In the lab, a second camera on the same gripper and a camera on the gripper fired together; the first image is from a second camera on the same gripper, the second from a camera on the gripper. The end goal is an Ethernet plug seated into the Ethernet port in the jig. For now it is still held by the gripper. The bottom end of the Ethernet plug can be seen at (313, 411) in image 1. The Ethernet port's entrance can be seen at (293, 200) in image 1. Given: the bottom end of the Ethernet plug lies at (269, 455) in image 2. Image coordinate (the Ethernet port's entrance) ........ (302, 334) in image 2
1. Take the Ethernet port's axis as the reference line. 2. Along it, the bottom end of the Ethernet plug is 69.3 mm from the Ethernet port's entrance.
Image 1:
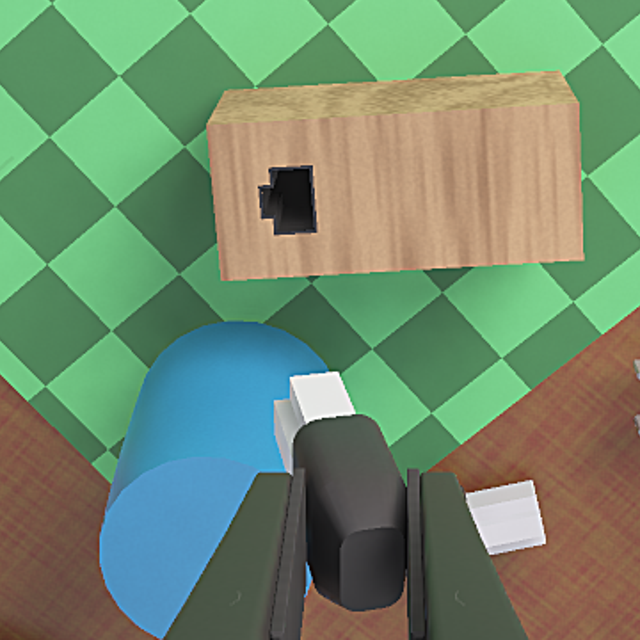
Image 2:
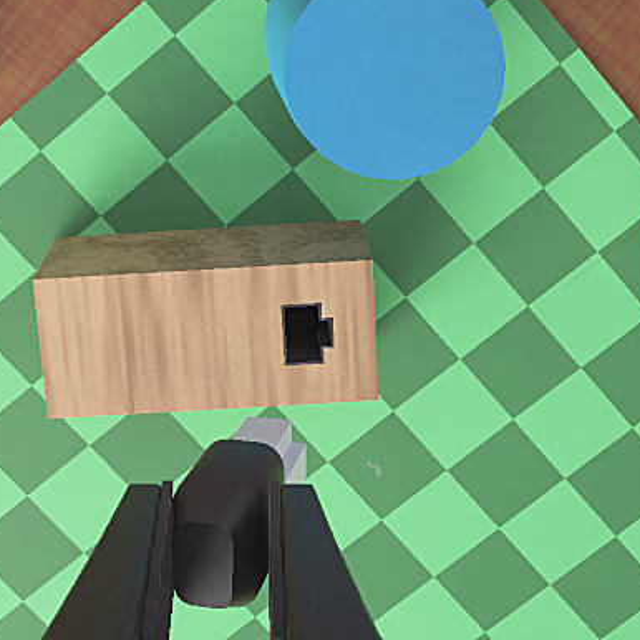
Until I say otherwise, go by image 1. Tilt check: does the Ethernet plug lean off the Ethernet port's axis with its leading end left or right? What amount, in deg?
left, 15°
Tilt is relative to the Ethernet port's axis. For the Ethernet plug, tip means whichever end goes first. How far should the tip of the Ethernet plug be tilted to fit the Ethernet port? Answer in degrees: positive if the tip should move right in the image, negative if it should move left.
+15°
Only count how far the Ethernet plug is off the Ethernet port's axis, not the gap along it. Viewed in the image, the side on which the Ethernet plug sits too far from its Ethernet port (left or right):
Right
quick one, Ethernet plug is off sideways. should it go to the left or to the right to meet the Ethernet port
to the left
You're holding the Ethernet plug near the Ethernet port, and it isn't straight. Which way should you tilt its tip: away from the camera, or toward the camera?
away
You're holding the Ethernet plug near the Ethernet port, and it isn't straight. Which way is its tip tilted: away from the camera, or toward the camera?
toward
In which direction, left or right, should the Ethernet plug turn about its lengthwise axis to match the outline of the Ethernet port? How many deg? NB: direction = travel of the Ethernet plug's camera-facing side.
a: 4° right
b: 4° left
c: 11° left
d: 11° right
b
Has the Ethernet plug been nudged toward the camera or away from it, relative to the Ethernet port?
Away from it
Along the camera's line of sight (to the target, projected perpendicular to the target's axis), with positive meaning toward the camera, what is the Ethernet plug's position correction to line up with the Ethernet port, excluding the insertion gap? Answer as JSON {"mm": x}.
{"mm": 6.8}
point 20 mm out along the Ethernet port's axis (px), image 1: (284, 235)
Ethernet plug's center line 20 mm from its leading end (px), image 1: (344, 494)
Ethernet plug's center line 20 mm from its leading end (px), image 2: (234, 512)
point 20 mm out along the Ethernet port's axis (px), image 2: (306, 373)
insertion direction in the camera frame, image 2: [0.00, -0.22, 0.98]
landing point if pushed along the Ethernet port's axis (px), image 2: (265, 295)
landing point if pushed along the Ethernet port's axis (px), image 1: (334, 242)
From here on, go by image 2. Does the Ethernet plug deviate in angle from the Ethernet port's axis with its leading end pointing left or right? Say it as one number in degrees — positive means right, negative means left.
14
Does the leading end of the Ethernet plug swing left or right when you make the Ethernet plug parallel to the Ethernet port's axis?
left
